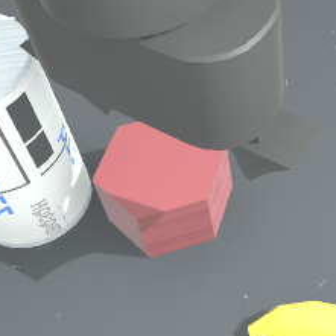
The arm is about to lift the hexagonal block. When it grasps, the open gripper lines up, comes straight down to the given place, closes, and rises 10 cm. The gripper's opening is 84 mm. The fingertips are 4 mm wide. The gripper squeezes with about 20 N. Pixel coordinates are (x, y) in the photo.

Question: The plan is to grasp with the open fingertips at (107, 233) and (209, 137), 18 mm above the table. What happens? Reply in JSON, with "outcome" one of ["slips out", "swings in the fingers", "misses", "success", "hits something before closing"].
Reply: {"outcome": "success"}
